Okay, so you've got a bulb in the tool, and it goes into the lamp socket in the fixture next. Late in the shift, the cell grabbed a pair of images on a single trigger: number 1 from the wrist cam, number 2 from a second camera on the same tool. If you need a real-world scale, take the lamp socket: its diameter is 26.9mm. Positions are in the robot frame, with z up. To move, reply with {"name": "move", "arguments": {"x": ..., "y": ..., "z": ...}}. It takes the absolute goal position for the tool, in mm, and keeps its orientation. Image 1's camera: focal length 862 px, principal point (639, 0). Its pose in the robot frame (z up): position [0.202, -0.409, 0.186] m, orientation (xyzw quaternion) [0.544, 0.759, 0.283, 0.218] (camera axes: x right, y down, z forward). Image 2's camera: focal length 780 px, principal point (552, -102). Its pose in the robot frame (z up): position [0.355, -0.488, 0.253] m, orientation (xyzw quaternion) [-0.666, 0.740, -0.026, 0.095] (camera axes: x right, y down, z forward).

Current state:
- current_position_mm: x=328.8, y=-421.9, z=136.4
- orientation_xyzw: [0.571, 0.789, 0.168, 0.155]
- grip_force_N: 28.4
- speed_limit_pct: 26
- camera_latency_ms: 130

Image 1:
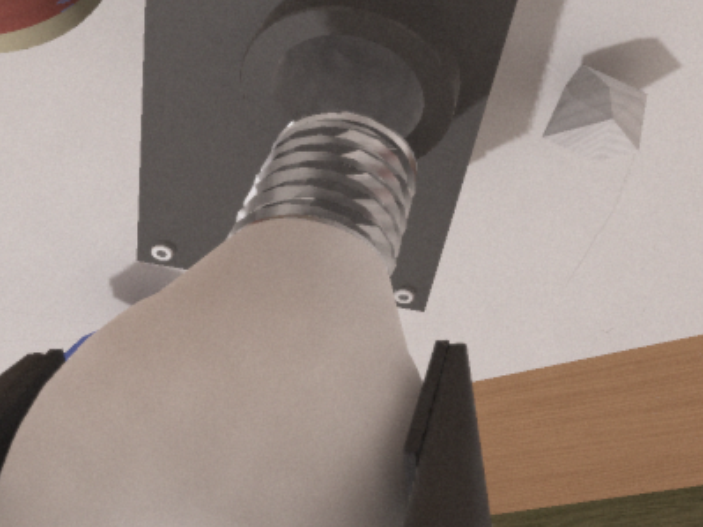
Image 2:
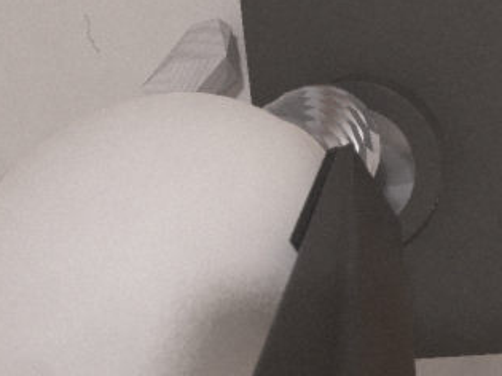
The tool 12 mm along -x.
{"name": "move", "arguments": {"x": 316.8, "y": -421.9, "z": 136.4}}
